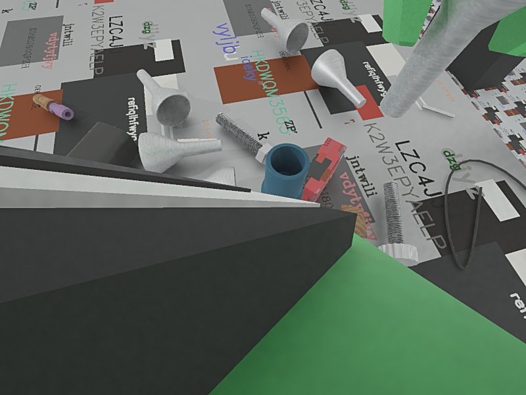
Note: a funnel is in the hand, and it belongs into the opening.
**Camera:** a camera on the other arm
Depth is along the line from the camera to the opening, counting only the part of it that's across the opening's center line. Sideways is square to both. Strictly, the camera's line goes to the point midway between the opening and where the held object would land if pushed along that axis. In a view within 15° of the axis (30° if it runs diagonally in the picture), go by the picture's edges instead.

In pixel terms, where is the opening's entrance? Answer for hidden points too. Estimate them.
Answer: [287, 160]
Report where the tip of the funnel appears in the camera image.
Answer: [392, 108]
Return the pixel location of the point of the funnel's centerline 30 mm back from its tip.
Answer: [446, 37]
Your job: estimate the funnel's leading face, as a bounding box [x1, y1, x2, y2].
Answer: [380, 98, 404, 117]
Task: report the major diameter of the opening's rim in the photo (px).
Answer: 35 px
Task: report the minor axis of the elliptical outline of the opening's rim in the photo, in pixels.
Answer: 29 px
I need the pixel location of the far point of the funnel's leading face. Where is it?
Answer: [394, 100]
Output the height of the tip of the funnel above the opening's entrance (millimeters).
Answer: 29.1 mm
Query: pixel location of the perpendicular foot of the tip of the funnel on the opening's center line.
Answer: [296, 119]
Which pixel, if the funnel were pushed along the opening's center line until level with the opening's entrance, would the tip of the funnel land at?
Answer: [365, 150]
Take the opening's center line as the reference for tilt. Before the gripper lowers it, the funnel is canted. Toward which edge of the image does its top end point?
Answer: Right
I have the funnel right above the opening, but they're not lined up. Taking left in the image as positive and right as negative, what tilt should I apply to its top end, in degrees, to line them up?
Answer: 5°
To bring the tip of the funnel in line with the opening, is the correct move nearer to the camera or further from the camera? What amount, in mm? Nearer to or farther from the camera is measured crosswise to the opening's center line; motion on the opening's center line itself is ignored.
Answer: Nearer, 24.2 mm
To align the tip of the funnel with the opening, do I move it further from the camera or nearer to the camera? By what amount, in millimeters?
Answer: Nearer, 24.2 mm
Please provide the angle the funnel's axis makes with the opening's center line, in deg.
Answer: 5°
